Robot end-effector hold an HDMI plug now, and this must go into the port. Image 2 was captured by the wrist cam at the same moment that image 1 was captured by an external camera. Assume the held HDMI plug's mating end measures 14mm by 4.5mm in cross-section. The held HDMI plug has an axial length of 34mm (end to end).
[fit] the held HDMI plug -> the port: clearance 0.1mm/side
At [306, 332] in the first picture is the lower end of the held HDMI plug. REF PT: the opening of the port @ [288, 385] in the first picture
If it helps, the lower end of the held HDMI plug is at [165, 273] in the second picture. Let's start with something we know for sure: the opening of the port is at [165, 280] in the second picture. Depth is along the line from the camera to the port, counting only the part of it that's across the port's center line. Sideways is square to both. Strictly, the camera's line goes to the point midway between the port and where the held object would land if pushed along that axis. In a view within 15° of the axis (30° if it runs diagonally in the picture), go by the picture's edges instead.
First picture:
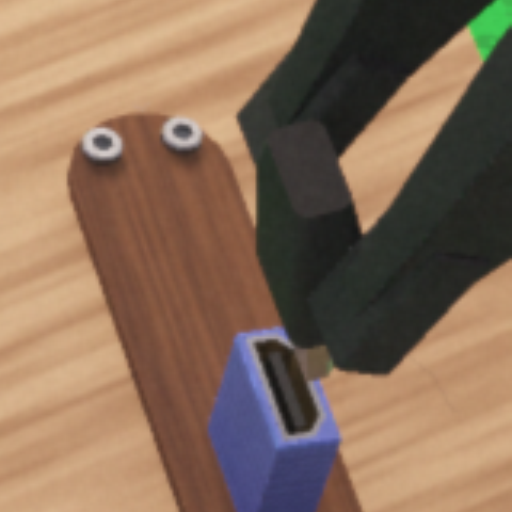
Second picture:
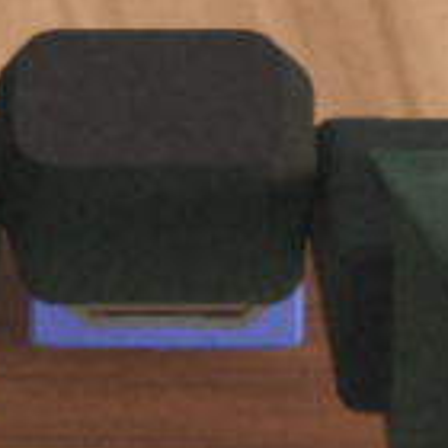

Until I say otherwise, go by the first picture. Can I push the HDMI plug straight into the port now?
Not yet. Swing the HDMI plug's tail end 9° right and 7° away from the camera, pivoting on its tip. Then guide it straight in.
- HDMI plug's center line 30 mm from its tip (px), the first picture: [309, 190]
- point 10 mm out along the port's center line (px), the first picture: [304, 337]
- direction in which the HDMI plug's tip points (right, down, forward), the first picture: [0.16, 0.52, 0.84]
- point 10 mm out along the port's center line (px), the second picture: [165, 273]
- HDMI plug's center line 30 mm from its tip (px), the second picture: [151, 124]
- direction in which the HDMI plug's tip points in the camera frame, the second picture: [0.02, 0.40, 0.92]
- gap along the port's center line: 11.1 mm
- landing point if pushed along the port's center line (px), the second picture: [166, 280]
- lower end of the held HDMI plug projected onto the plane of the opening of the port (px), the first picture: [289, 385]
